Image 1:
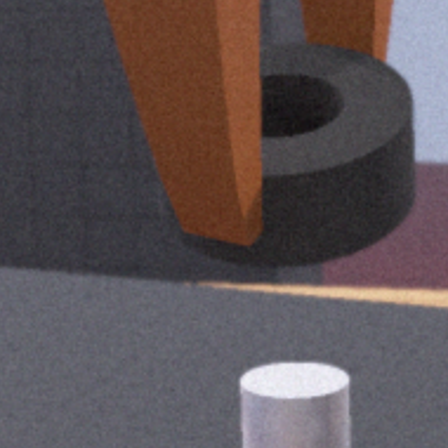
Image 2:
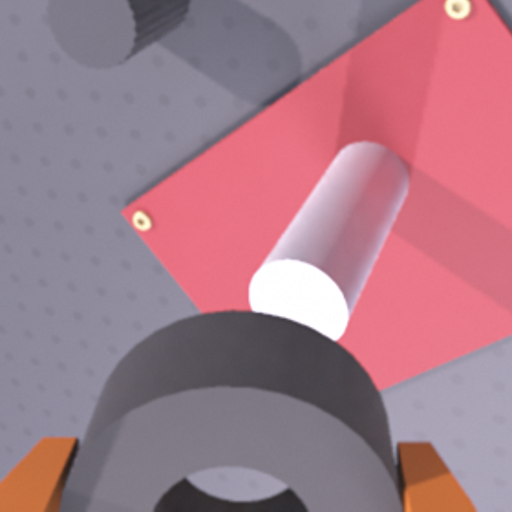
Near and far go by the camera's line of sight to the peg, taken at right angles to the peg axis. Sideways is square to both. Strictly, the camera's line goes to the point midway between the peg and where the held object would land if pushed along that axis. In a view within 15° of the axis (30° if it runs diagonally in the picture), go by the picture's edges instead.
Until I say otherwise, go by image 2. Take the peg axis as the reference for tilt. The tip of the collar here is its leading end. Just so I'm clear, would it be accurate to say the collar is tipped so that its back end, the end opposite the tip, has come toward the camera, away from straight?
Yes
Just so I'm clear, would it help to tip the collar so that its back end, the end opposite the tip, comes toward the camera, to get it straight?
No
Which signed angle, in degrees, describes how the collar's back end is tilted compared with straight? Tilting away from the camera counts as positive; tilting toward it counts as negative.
-14°
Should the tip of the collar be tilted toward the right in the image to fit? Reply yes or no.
yes
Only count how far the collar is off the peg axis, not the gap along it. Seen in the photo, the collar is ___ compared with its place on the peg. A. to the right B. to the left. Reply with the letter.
A
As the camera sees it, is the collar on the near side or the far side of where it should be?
the near side
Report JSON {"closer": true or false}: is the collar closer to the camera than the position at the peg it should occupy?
{"closer": true}
